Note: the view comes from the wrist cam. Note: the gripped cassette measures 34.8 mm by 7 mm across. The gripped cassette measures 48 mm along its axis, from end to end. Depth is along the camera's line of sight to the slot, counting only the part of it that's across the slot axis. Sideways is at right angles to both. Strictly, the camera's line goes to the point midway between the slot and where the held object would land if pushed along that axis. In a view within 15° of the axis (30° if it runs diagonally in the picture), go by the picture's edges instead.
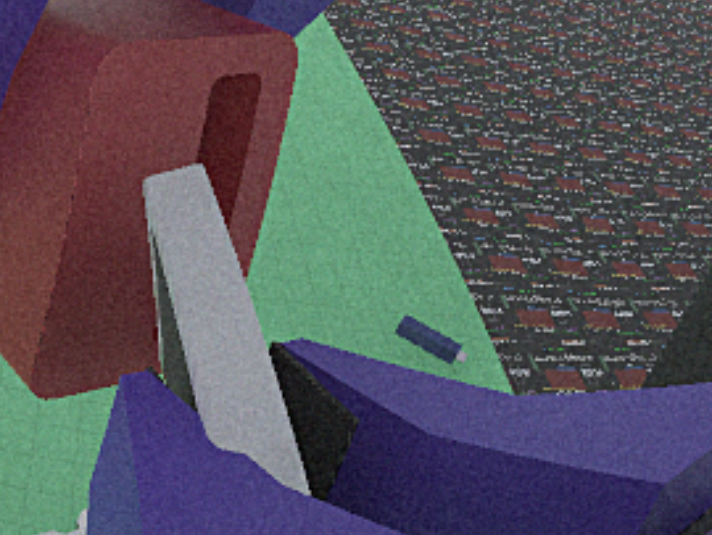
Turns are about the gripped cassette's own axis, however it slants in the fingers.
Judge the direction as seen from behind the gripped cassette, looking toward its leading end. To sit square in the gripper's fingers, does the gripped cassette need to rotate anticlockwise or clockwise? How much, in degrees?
Clockwise, 23°
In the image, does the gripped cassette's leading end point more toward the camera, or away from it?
Away
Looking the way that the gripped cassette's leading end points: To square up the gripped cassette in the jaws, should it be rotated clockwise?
Yes
